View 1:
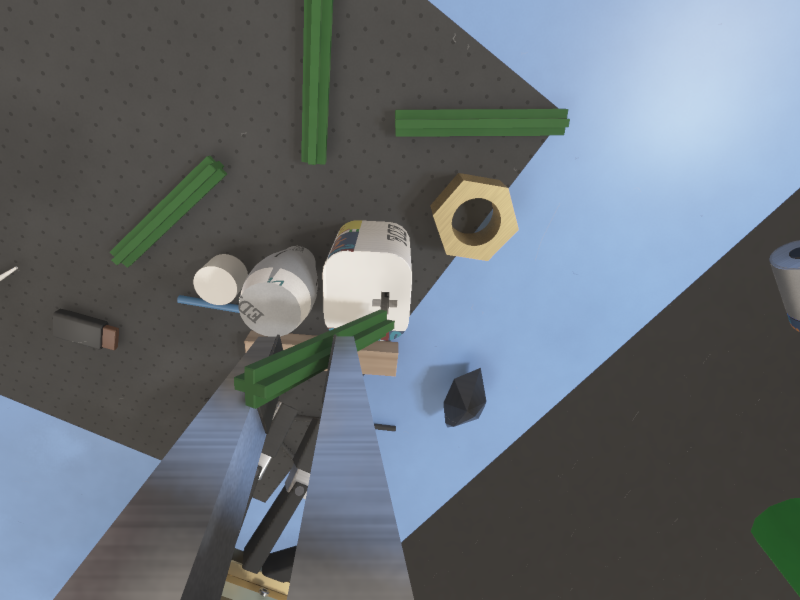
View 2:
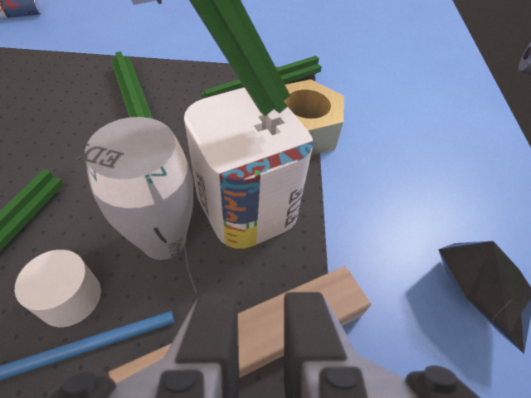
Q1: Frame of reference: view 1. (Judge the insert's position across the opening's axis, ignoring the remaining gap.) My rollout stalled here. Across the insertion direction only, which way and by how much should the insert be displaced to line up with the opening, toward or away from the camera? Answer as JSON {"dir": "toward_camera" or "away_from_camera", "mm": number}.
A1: {"dir": "toward_camera", "mm": 3.6}

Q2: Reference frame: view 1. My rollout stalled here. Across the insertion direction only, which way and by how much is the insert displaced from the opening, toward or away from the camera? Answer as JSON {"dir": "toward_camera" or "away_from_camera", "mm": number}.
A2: {"dir": "away_from_camera", "mm": 3.6}

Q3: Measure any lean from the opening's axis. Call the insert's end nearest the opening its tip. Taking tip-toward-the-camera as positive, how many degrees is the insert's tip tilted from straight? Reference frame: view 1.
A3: -14 degrees

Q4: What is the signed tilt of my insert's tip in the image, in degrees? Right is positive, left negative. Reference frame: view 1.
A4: 26°
